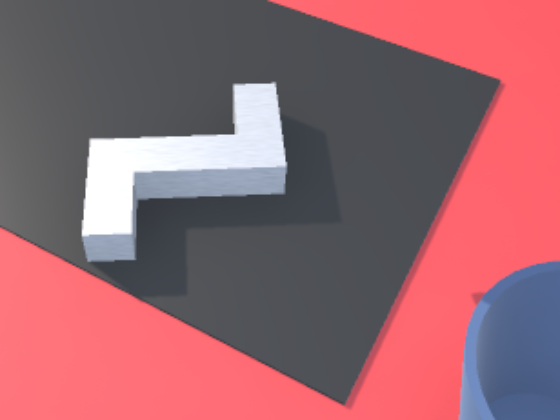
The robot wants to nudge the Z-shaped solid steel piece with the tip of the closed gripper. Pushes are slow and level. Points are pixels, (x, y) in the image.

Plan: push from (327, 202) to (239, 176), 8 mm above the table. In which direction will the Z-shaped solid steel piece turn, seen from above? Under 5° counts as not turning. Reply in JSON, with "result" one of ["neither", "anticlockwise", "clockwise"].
{"result": "anticlockwise"}
